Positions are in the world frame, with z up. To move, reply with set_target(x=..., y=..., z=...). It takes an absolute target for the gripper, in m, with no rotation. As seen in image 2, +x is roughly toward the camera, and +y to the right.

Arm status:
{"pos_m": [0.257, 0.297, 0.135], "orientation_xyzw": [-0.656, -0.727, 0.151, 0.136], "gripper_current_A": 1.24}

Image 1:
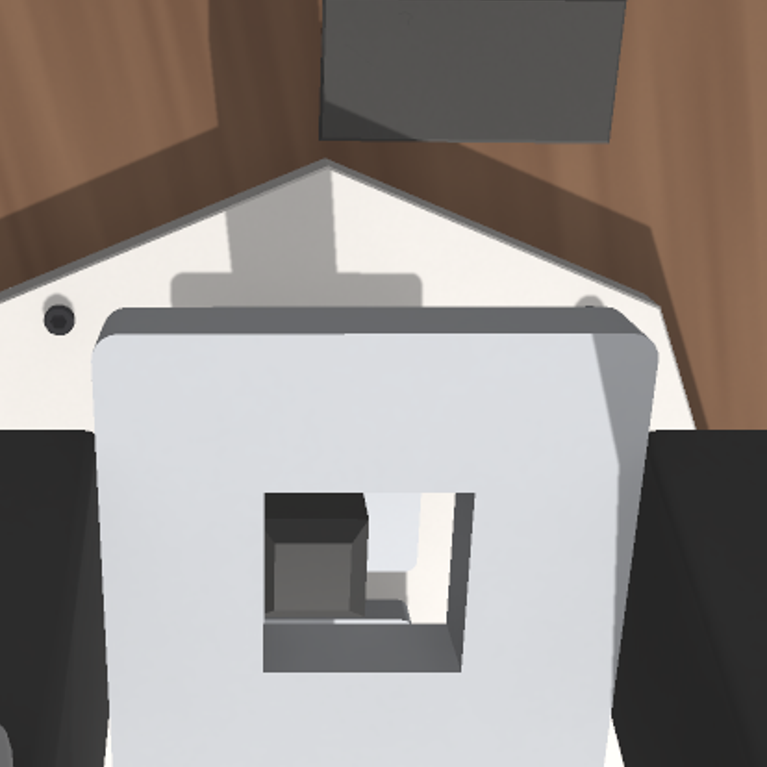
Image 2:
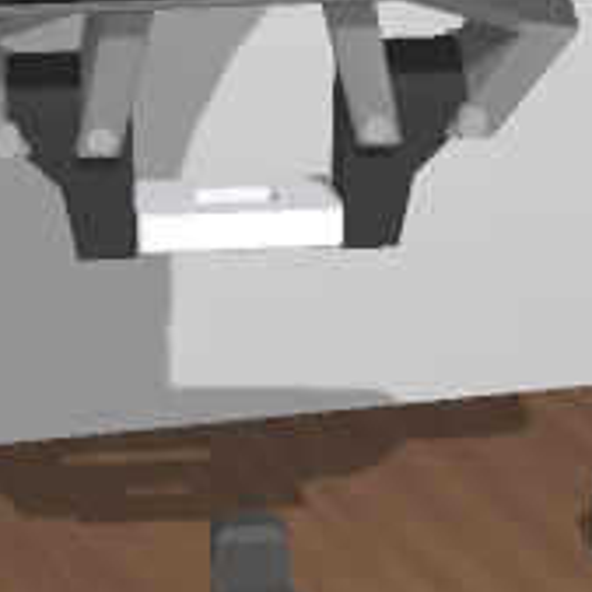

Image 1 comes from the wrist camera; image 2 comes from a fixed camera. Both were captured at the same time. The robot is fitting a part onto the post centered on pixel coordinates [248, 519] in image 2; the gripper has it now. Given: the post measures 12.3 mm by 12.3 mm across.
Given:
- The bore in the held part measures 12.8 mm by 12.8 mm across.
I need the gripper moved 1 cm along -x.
set_target(x=0.247, y=0.297, z=0.135)
